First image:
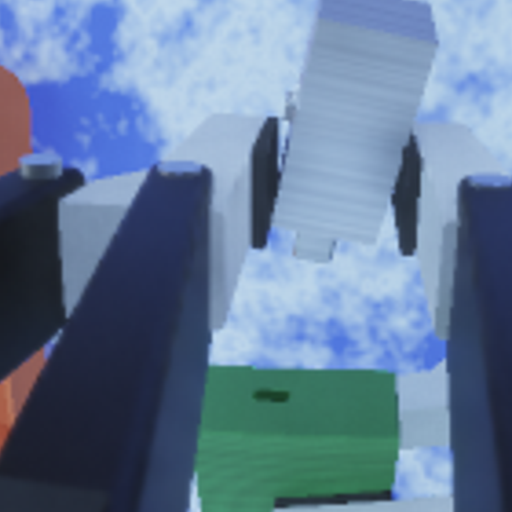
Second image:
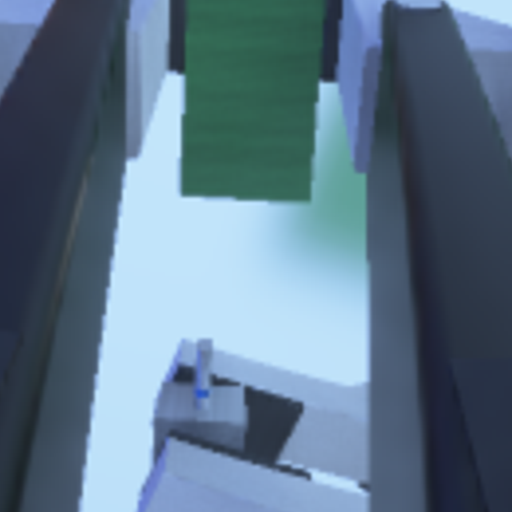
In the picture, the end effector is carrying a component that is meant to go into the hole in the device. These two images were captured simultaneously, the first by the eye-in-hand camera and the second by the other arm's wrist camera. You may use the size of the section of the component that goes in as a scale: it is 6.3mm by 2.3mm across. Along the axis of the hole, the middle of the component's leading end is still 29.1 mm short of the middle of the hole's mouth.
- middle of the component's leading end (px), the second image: [204, 344]
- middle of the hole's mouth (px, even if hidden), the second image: [240, 150]
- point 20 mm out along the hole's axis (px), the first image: [269, 313]
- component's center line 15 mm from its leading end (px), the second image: [199, 433]
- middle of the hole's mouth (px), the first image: [271, 395]
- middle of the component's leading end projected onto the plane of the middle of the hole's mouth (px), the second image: [214, 162]
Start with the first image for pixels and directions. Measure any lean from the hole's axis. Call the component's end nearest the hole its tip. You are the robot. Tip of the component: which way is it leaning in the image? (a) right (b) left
b
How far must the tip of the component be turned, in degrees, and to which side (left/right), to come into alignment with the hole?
10.6 degrees, right
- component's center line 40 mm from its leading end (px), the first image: [373, 24]
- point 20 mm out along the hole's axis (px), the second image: [233, 274]
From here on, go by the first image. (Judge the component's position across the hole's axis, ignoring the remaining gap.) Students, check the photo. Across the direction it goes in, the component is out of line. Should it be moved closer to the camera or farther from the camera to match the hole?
Closer
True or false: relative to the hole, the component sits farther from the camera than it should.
True
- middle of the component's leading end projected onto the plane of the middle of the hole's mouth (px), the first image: [308, 381]
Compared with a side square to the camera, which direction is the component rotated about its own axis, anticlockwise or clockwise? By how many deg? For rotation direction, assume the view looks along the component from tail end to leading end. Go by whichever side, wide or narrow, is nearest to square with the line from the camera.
Can't tell exactly from this view: somewhere between 14.0 deg clockwise and 18.0 deg anticlockwise. A closer look or another angle would help.
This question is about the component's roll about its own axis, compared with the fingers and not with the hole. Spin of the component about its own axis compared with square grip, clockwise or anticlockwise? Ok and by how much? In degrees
0.0 deg
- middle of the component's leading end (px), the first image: [311, 257]
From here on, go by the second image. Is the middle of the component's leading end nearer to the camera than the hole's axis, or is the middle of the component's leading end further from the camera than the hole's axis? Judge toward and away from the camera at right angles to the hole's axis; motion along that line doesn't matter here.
nearer
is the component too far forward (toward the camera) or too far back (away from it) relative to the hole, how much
too far forward, 6.3 mm
